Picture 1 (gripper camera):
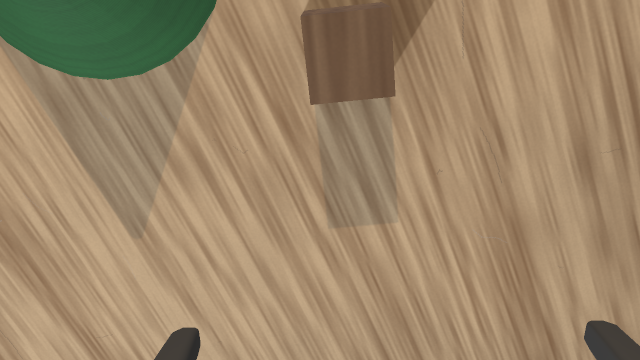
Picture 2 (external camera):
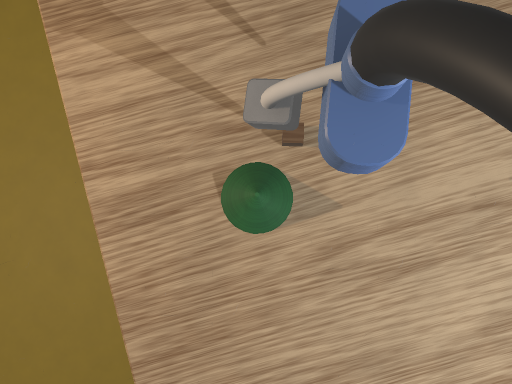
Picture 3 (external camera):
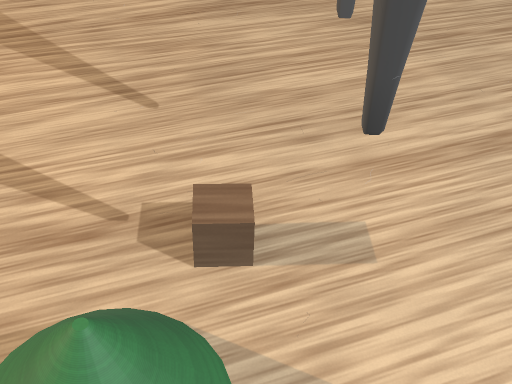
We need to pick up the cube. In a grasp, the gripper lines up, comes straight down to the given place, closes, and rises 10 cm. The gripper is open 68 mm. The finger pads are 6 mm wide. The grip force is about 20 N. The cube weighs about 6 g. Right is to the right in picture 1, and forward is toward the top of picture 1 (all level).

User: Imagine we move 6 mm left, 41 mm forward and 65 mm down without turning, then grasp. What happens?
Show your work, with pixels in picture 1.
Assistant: Open fingertips: (219, 53) and (476, 46)
Their height above the table: 10 mm
Way in: clear.
The fingers overlap it by 12 mm from their tips.
Width at the pads: 21 mm
Once gripped, the pads press on it head-on.
Weight: about 6 g
Center of mass: (347, 51), 0 mm horizontally from the middle of where it's gripped
The pads can hold that.
Answer: It's held firmly, and lifts cleanly.

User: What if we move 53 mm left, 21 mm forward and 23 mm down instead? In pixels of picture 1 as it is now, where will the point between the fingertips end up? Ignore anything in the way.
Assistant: (121, 177)
